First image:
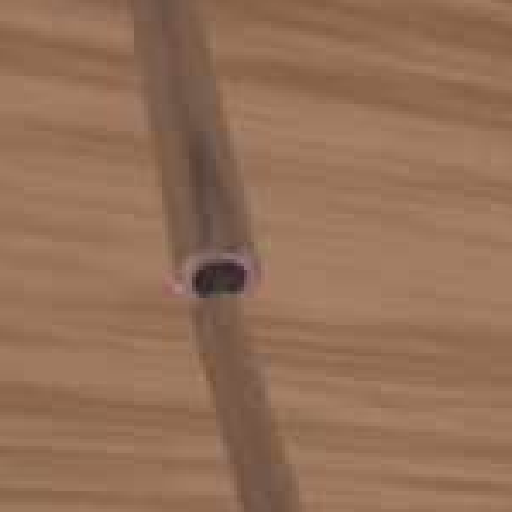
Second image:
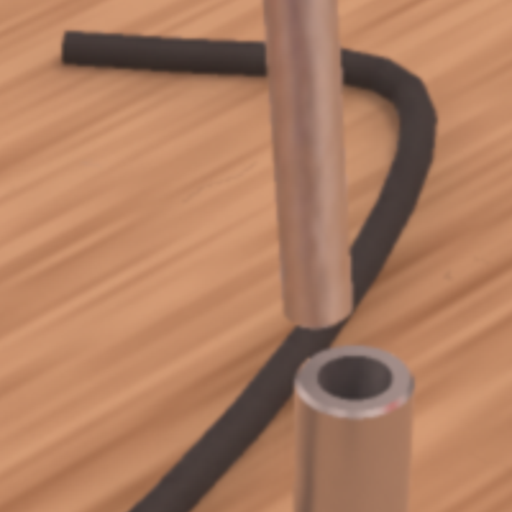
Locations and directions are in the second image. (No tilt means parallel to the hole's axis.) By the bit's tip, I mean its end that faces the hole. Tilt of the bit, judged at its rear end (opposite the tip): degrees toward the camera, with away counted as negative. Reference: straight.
-4.7°
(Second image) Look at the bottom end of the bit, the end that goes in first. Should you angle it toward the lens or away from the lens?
away
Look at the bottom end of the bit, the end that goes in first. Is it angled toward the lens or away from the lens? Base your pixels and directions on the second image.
toward
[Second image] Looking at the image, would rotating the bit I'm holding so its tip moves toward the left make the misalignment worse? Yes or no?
No
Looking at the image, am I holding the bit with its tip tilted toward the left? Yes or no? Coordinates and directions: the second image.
No
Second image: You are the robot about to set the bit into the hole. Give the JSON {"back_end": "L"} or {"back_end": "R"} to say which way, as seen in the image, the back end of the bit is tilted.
{"back_end": "L"}
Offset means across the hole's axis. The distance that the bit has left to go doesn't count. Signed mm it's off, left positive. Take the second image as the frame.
2.9 mm
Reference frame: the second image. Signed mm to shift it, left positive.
-2.9 mm
